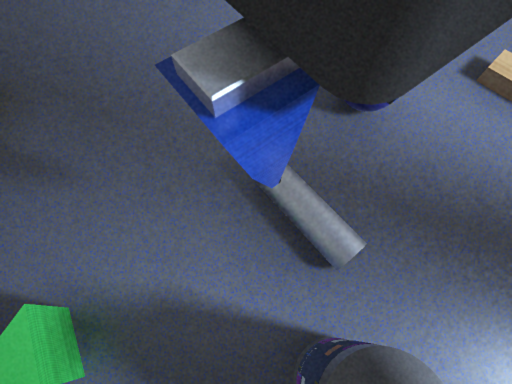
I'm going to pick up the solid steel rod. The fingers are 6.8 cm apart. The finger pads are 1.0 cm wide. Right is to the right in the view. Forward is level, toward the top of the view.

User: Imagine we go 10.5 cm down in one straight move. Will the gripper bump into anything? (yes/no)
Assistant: no
